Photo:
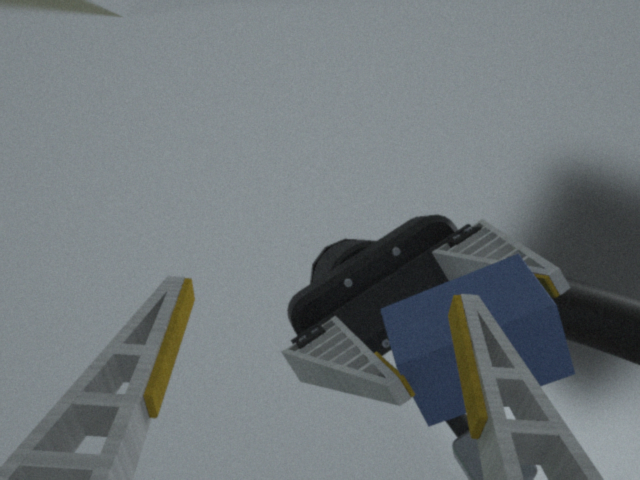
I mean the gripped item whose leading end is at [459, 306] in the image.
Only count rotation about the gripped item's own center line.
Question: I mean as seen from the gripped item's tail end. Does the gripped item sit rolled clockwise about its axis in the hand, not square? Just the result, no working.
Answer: no
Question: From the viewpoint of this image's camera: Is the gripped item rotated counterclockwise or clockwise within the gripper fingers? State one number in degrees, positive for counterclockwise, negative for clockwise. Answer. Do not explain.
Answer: -18
